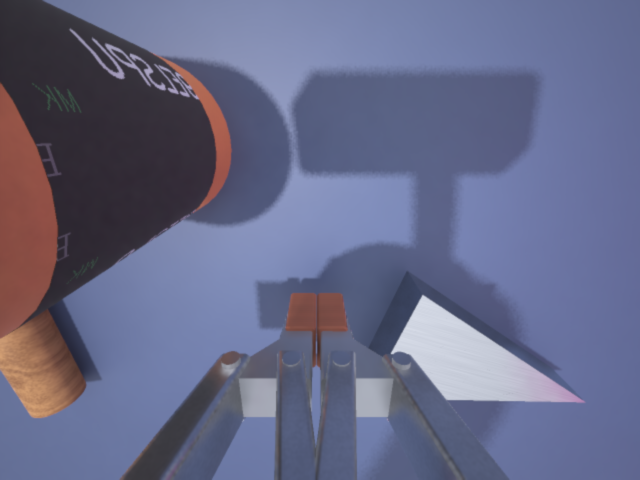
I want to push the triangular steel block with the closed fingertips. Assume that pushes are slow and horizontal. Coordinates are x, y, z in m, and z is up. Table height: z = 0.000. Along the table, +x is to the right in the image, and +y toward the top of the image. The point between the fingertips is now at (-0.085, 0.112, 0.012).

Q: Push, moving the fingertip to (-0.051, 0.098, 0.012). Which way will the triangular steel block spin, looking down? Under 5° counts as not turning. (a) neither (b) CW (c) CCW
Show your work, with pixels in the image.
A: The push goes from (316, 311) to (405, 341).
In the image, it goes mostly right.
The center of mass is at (450, 351). Projected to the push's height, it's at (453, 357).
The push's line passes through the center of mass.
Pushing right, through the center of mass, slides it with almost no turn.
Answer: a
